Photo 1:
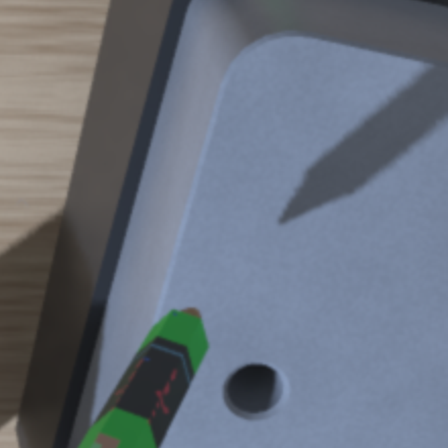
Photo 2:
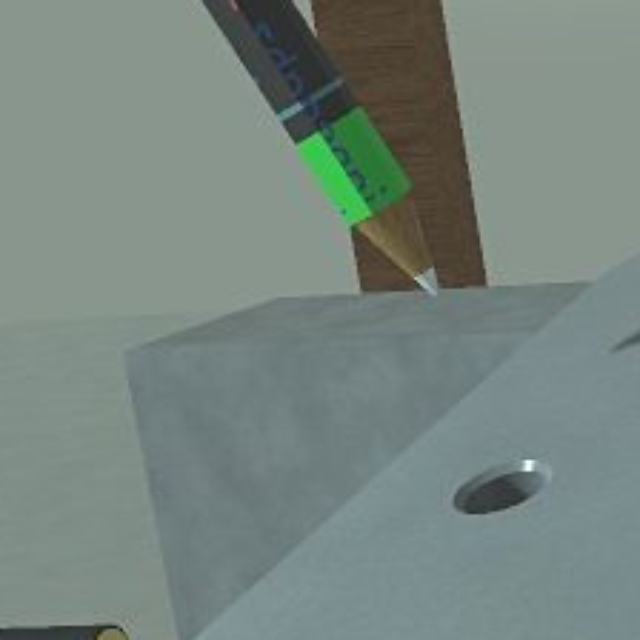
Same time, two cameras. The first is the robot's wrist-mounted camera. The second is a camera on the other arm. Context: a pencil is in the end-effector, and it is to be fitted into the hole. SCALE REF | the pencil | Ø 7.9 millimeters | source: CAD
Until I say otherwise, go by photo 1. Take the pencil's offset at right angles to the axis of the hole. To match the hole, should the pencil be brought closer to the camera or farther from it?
Farther
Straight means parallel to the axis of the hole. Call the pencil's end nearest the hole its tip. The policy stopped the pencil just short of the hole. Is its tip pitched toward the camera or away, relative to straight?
Its tip is pitched away from the camera.
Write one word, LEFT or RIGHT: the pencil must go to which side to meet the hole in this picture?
RIGHT
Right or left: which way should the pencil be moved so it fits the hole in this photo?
right
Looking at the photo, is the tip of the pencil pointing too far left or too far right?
It's pointing too far right.
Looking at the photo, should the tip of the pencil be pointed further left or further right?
It should be pointed further left.
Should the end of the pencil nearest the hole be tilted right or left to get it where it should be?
left
